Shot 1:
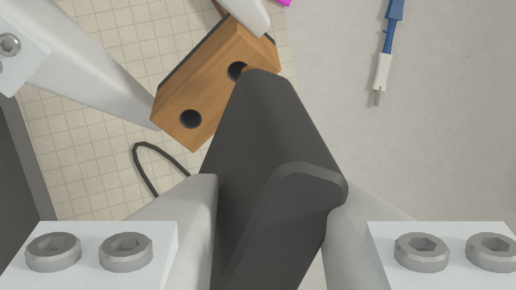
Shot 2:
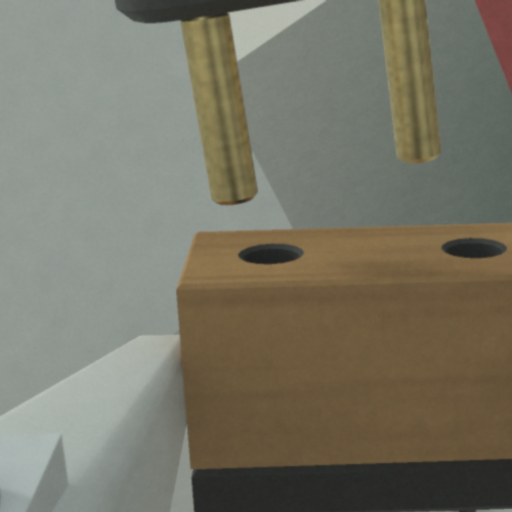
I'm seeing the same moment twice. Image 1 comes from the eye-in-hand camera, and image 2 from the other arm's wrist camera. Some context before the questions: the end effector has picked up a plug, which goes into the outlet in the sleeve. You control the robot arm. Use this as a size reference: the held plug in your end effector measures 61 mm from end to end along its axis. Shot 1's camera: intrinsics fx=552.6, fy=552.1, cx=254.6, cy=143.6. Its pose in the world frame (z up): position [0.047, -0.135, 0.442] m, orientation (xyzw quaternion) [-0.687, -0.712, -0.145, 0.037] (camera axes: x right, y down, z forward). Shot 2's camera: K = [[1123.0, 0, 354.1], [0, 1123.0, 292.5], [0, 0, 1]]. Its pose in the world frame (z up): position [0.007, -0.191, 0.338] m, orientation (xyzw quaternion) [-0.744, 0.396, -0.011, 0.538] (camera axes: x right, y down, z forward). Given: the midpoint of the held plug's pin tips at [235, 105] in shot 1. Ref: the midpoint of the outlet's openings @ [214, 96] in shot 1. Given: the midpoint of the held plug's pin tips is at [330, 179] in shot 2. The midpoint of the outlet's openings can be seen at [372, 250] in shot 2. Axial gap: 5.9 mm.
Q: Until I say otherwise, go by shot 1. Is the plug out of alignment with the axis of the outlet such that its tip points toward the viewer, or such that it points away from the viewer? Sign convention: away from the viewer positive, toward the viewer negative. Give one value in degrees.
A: 3
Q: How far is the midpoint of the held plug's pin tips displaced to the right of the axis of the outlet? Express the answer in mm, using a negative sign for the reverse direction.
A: 5
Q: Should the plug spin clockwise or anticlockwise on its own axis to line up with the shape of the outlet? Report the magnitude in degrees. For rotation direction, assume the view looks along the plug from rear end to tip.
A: Clockwise, 21 deg
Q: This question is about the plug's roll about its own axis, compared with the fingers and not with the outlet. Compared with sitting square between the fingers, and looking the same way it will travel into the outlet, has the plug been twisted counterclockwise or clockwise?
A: clockwise
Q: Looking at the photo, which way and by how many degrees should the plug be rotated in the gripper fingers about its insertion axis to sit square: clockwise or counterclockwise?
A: counterclockwise, 23°
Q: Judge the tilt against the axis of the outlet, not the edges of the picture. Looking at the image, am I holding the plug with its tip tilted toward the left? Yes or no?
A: Yes
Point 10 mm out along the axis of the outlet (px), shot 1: [213, 113]
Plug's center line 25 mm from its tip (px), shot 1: [248, 150]
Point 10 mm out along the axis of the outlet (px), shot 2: [371, 145]
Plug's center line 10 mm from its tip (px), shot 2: [315, 73]
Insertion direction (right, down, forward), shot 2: [0.02, 0.94, 0.35]
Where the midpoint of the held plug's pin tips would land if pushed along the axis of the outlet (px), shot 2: [332, 238]
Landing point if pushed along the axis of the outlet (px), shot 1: [234, 96]
